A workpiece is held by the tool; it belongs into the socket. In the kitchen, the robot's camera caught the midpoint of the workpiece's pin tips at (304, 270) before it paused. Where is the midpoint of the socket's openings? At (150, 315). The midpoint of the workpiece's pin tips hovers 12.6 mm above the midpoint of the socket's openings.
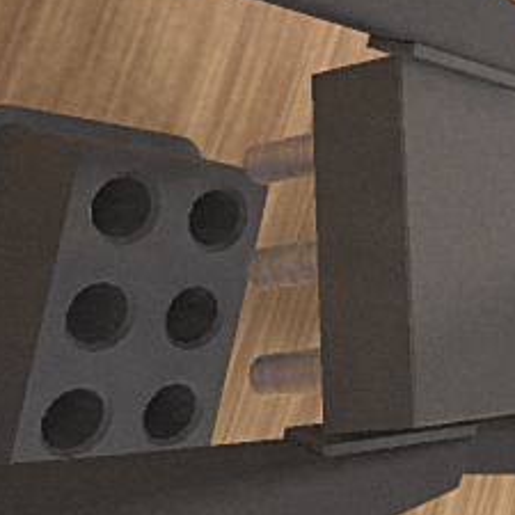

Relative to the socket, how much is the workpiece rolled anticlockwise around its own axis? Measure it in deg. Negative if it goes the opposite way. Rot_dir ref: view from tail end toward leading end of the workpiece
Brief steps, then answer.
Across its leading end, its midline runs from (300, 157) to (308, 386)
Matched to the socket, that would run from (301, 157) to (306, 386)
So it's rolled about 1° anticlockwise
Answer: 1
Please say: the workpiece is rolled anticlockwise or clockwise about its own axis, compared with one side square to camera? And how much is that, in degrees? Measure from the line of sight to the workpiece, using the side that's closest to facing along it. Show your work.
Across its leading end, its midline runs from (300, 157) to (308, 386)
Square to the camera, that would run from (287, 156) to (321, 384)
So it's rolled about 9° clockwise
Answer: clockwise, 9°
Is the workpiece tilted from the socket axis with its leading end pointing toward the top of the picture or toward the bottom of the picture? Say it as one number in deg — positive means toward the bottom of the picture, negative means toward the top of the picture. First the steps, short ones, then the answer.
Leading end at (304, 270)
20 mm back along its center line: (438, 250)
If it were straight, that would be at (432, 309)
The difference has a component of 57.8 px toward the top of the picture
At about 9.14 px/mm, that's 57.8 / 9.14 = 6.3 mm
Its tail end leans asin(6.3 / 20) = 18° that way, so its leading end points toward the bottom of the picture
Answer: 18
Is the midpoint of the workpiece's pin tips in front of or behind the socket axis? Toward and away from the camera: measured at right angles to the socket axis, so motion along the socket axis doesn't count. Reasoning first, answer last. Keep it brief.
Leading end at (304, 270), socket at (150, 315)
Gap along the axis ≈ 12.6 mm
Pushed straight in, it lands at (231, 248)
Its miss has a component of 46.5 px away from the viewer
Scale that way ≈ 7.05 px/mm
Offset = 46.5 / 7.05 = 6.6 mm
Answer: behind
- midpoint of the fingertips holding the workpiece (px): (493, 254)
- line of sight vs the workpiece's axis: 44°
